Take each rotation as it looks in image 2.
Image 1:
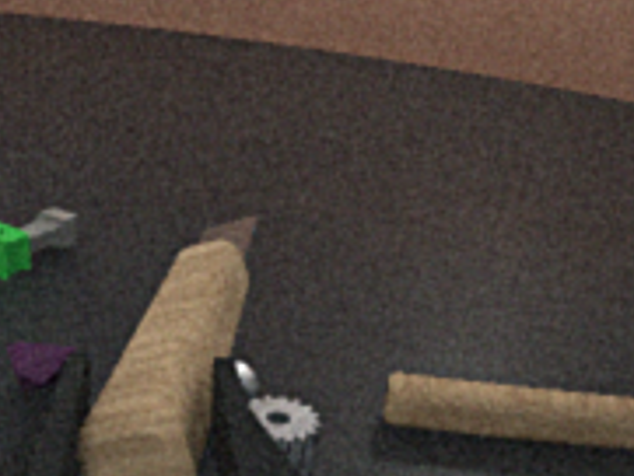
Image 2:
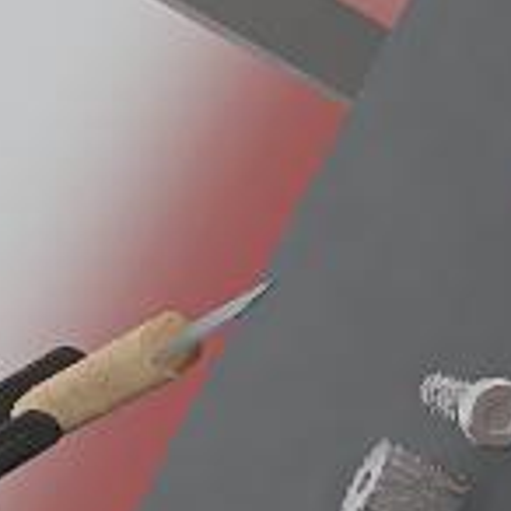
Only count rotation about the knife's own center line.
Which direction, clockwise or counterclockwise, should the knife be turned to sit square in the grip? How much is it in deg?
19° counterclockwise
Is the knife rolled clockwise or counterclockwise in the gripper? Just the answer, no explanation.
Clockwise
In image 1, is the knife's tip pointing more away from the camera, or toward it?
Away
